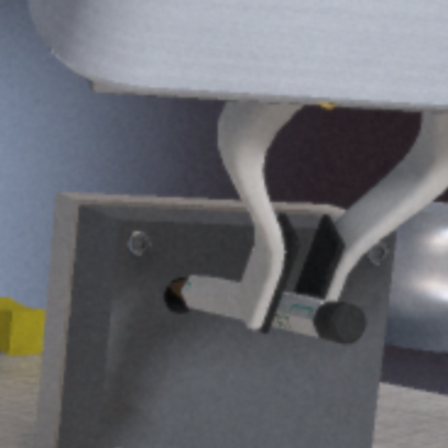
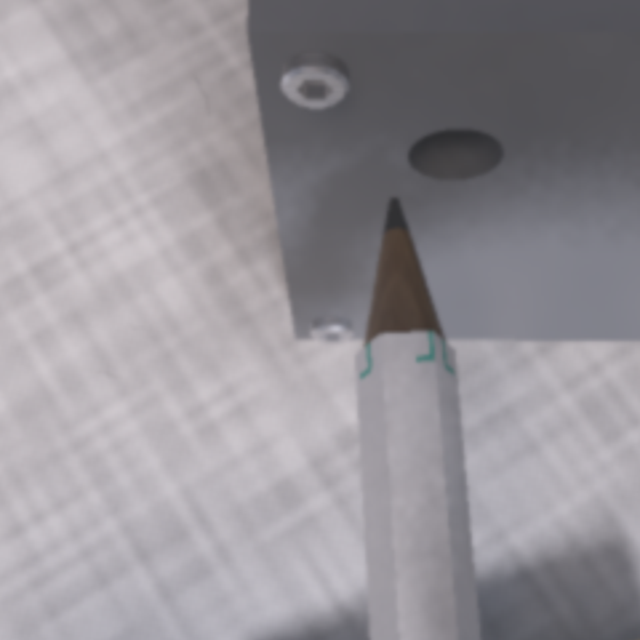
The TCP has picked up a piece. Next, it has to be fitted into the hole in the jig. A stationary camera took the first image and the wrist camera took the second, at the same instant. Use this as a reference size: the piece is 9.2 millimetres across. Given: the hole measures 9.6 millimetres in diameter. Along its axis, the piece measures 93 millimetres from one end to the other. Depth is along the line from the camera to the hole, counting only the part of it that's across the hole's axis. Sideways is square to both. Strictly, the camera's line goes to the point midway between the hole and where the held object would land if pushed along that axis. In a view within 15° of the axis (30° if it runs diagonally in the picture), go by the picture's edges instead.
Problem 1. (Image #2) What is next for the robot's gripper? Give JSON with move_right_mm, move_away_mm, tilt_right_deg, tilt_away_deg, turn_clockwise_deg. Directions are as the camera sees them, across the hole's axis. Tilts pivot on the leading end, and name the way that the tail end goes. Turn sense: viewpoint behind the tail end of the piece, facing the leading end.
{"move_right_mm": 6.0, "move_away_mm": 4.0, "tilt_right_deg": -4, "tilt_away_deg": 4, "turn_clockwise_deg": 0}
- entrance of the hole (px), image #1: [181, 295]
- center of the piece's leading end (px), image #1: [170, 285]
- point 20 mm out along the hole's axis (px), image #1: [211, 308]
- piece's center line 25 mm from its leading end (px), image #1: [213, 295]
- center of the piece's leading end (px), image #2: [394, 199]
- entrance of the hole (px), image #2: [455, 155]
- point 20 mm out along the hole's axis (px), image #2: [458, 342]
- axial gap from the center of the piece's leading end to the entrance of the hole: 7 mm
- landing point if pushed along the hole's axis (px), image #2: [394, 135]
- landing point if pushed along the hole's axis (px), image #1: [160, 281]
